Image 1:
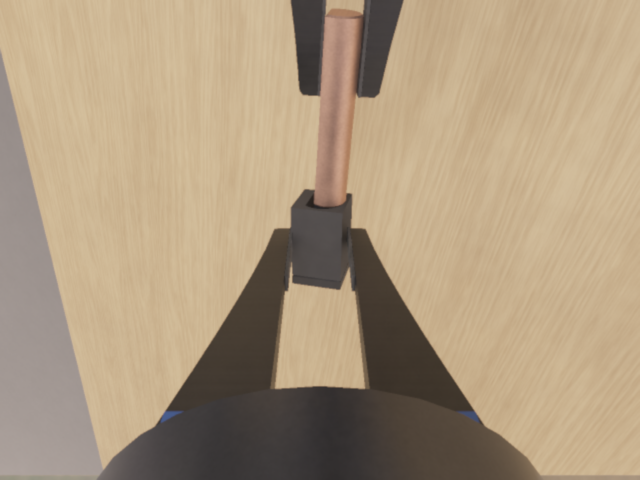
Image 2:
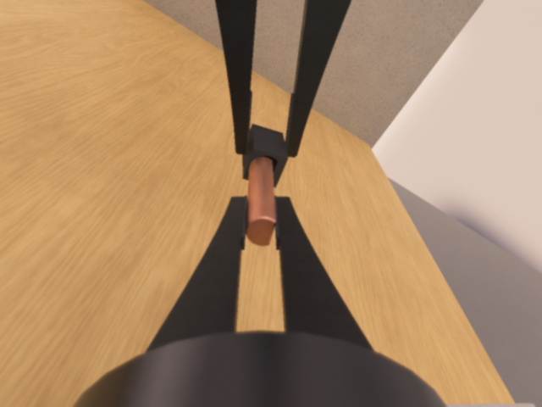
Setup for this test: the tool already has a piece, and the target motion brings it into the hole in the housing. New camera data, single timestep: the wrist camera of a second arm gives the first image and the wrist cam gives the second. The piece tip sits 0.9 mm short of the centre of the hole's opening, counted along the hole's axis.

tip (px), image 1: (326, 198)
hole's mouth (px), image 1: (322, 200)
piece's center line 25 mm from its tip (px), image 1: (331, 134)
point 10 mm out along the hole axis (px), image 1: (322, 174)
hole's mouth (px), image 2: (265, 168)
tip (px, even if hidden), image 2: (262, 168)
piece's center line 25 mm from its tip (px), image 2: (262, 189)
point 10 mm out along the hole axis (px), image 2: (266, 178)
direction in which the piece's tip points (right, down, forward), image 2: [-0.02, -0.47, 0.88]
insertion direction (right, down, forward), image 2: [-0.07, -0.56, 0.82]
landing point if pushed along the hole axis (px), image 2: (262, 167)
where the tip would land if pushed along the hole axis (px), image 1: (326, 200)
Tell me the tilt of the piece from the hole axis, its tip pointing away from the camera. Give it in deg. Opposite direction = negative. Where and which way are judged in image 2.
7
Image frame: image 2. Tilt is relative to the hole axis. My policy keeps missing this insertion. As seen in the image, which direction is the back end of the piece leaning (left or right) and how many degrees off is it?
Left, 2 degrees
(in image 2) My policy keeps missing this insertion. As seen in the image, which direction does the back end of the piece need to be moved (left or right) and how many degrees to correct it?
Right, 2 degrees
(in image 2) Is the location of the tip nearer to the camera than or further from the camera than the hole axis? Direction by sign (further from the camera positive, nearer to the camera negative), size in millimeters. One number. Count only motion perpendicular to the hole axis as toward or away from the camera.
-0.8
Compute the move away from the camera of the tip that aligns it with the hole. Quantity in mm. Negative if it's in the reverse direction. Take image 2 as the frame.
0.8
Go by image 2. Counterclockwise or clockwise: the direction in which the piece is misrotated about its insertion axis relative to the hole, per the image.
counterclockwise
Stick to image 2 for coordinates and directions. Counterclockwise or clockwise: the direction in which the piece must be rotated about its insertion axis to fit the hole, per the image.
clockwise
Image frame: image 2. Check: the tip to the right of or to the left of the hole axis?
left
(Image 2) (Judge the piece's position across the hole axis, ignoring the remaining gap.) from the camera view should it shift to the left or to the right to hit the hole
to the right
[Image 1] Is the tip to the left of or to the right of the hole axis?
right
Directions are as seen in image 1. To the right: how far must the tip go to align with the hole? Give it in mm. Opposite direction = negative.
-1.6
